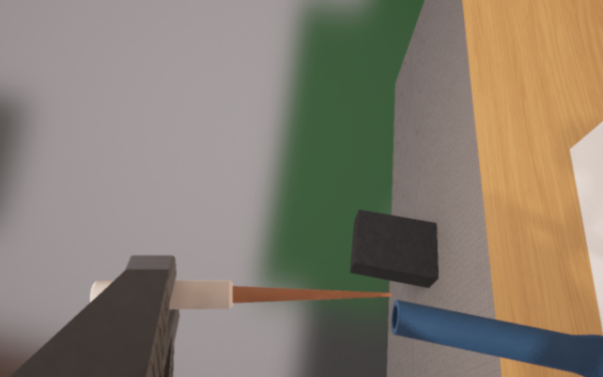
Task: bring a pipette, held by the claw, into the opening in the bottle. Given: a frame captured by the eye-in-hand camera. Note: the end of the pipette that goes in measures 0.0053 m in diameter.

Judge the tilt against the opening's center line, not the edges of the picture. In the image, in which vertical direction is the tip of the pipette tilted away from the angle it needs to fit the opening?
Up

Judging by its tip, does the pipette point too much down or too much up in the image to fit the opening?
up

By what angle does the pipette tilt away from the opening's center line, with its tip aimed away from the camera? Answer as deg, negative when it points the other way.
5

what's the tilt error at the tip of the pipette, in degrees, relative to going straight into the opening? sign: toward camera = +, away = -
-5°

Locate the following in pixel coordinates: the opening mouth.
[394, 316]

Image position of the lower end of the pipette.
[390, 294]

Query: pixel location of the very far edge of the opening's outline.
[392, 316]

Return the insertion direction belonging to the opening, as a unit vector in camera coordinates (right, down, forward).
[0.98, 0.15, -0.15]

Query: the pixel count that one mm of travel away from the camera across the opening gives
0.7

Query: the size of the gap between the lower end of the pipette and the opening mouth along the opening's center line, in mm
2.3 mm

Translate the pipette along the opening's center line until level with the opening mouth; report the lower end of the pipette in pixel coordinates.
[398, 296]

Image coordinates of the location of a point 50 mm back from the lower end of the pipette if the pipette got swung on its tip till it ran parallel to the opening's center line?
[239, 264]

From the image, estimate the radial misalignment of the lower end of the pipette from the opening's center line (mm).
6.7 mm
